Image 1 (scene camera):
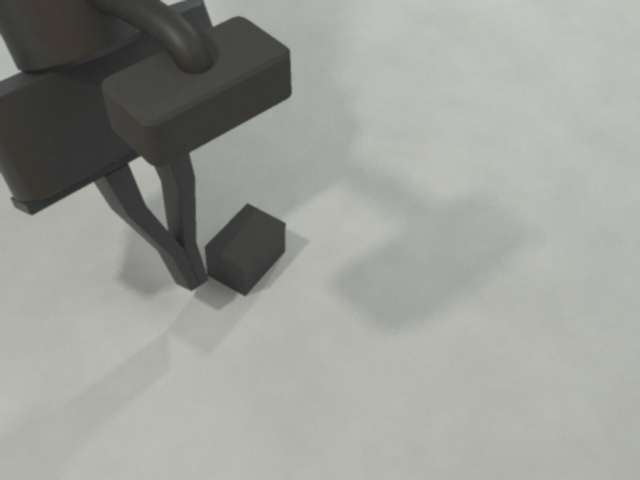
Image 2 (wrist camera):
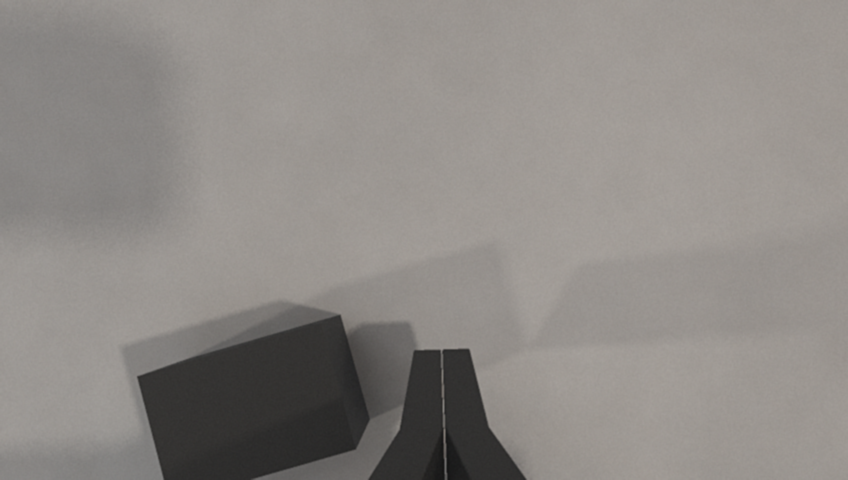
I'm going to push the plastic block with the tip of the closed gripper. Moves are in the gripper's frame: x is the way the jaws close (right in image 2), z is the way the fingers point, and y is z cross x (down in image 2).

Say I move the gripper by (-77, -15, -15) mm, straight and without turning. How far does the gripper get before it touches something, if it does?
About 13 mm

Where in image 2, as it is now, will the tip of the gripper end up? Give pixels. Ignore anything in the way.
(19, 381)

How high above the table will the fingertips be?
42 mm
